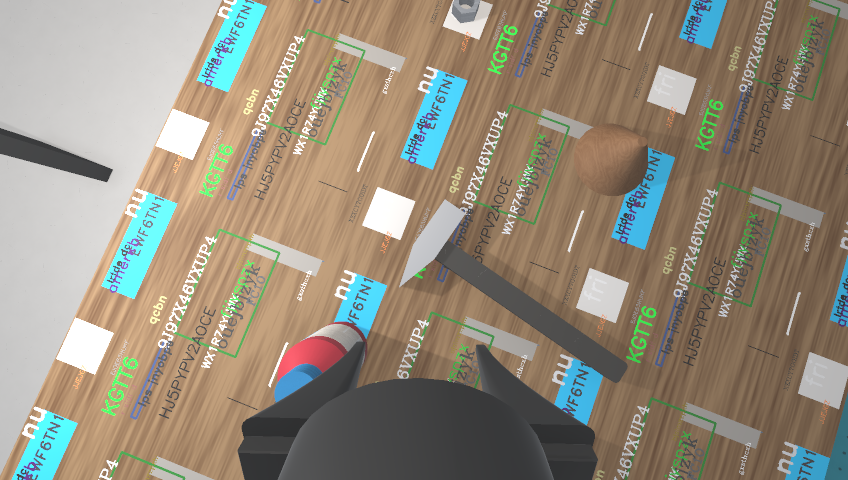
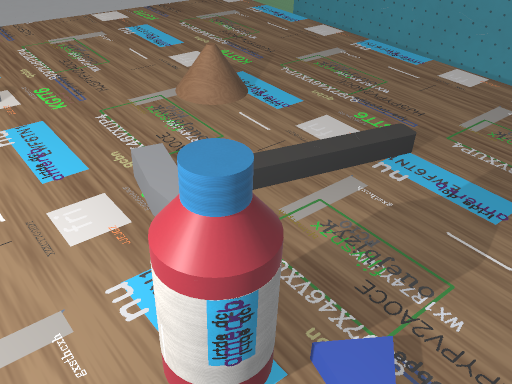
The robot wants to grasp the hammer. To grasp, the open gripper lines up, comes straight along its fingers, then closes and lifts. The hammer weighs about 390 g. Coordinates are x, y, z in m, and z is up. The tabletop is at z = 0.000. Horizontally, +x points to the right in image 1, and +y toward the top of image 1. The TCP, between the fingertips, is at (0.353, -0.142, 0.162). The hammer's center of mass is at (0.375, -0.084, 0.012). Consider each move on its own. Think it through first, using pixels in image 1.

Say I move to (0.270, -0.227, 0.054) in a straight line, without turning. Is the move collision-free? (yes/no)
Path of the gripper's tip: (420, 346) to (321, 419)
Height above the table: 0.162 m to 0.054 m
After 0.070 m, a finger hits the bottle at (317, 388).
Answer: no

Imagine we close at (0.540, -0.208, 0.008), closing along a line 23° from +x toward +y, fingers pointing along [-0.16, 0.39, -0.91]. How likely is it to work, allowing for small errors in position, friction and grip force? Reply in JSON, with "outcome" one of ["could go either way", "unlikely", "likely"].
Open fingertips: (587, 388) and (640, 364)
Their height above the table: 0.008 m
Way in: clear.
The fingers overlap it by 0.006 m from their tips.
They only catch its edge, so the first finger pushes it aside.
Answer: {"outcome": "unlikely"}
